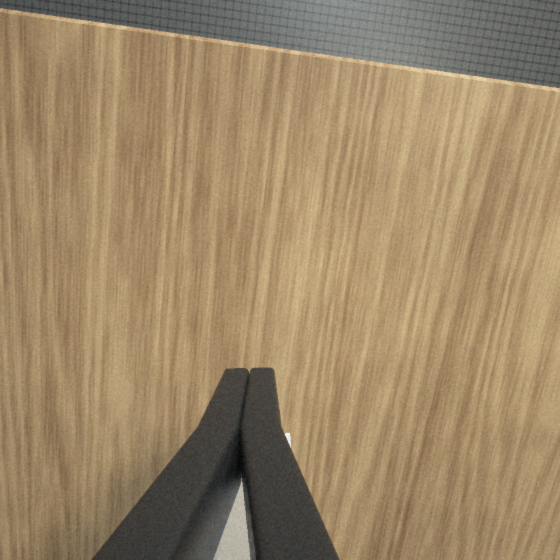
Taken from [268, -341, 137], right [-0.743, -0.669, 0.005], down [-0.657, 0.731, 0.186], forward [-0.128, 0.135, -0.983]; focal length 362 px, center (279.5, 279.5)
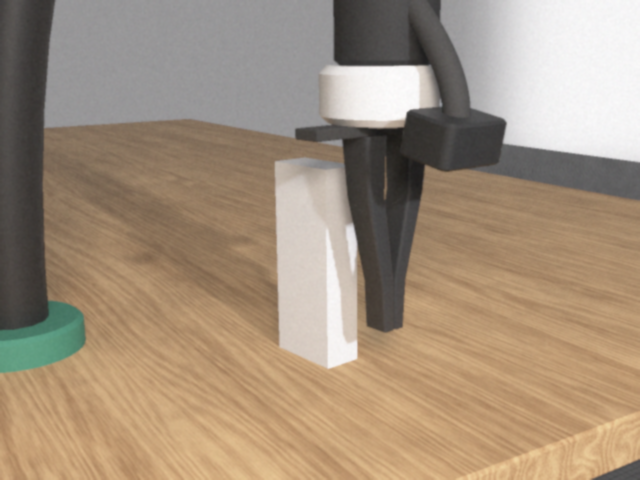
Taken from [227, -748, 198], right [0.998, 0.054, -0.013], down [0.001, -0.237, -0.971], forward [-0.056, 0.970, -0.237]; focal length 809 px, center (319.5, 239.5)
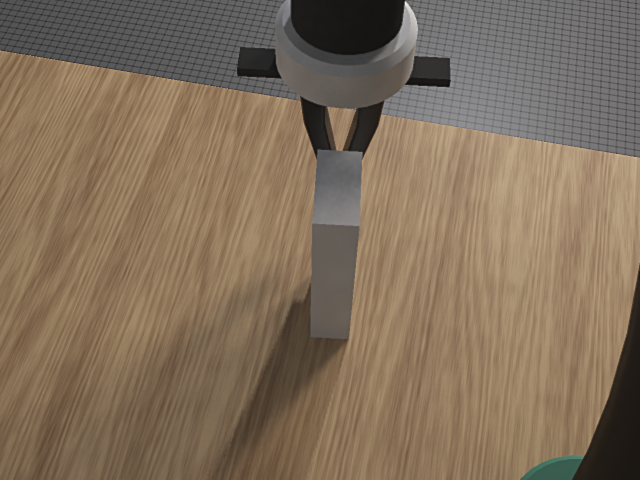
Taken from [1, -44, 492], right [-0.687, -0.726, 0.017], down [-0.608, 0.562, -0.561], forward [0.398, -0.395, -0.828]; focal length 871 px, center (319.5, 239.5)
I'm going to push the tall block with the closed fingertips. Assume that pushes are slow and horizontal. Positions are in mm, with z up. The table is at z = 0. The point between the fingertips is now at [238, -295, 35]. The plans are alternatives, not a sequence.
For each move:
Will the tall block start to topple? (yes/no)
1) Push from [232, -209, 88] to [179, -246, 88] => yes
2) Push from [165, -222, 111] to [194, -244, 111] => yes
